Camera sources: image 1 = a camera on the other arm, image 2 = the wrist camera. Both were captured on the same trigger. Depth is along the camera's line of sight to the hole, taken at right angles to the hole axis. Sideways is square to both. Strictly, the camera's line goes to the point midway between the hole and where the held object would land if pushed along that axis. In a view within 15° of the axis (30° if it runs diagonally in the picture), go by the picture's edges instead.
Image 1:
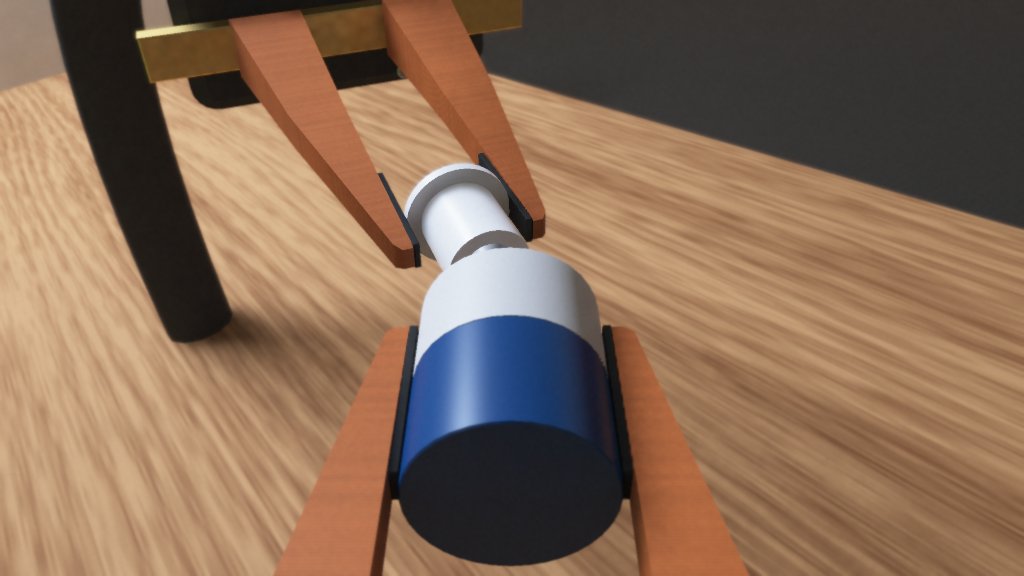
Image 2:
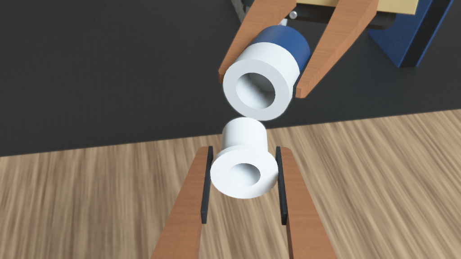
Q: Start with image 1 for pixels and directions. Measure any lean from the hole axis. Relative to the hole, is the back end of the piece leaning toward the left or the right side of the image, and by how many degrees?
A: Toward the left side, 21 degrees
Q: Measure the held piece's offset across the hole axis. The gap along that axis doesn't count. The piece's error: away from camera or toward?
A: Away from the camera.
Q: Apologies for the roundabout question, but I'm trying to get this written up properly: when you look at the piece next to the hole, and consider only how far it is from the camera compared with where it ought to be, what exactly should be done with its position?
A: Move it closer to the camera
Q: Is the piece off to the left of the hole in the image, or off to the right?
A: It's off to the left.
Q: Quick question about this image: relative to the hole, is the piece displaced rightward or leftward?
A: It's displaced leftward.
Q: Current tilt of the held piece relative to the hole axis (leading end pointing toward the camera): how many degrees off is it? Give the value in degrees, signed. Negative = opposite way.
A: 0
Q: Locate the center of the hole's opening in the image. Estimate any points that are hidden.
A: [510, 320]
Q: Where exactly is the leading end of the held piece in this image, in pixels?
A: [490, 267]
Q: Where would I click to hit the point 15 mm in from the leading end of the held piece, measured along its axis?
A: [462, 222]
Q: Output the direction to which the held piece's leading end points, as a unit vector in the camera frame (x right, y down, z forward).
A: [0.36, 0.57, -0.74]
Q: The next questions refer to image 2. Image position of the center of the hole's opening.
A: [255, 91]
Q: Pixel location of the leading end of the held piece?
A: [244, 135]
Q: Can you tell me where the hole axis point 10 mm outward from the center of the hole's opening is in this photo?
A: [245, 105]
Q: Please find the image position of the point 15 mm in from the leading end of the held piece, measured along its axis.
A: [244, 165]
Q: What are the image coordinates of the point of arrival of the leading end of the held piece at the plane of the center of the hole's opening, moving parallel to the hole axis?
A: [263, 104]
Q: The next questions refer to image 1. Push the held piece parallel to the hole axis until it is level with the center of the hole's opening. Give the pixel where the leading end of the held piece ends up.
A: [487, 345]
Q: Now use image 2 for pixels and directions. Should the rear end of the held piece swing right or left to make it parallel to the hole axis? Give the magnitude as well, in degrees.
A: left, 18°
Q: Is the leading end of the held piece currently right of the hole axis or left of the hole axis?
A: right
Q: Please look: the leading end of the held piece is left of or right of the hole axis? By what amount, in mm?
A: right, 5 mm
